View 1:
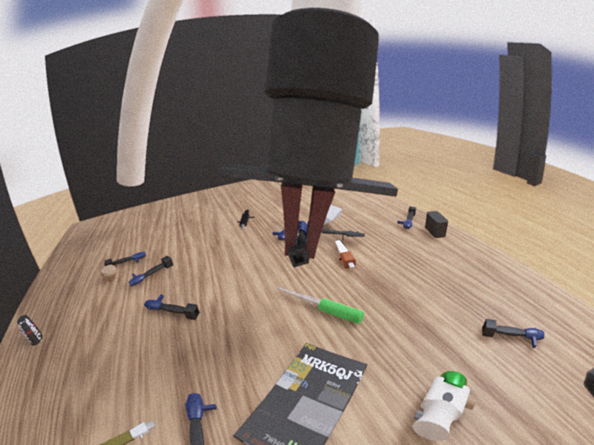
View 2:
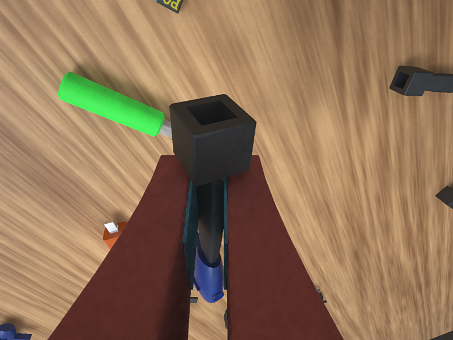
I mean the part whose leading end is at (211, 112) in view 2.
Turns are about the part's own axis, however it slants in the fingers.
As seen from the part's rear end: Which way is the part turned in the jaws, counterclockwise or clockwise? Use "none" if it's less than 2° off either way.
Clockwise

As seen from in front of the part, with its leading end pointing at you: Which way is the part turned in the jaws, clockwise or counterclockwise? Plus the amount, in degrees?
27° counterclockwise

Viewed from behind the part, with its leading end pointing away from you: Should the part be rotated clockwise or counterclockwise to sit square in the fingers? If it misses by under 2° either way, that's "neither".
Counterclockwise
